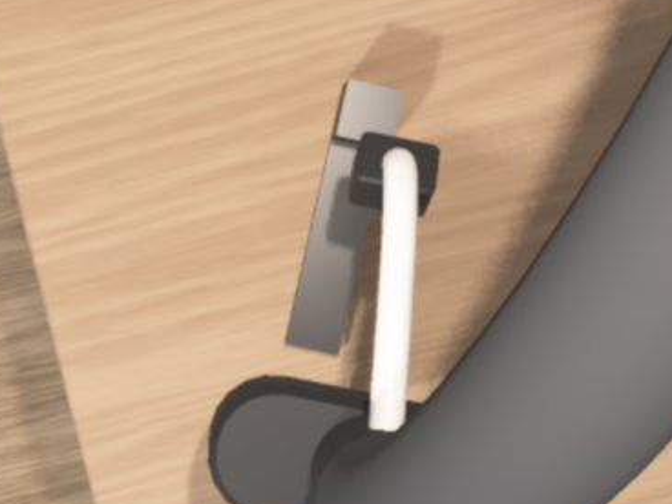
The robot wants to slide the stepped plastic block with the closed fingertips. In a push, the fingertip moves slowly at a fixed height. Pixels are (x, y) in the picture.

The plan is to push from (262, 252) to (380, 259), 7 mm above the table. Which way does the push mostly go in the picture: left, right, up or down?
right

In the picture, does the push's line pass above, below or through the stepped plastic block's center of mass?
Below it

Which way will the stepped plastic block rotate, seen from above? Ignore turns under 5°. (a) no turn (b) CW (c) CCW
c
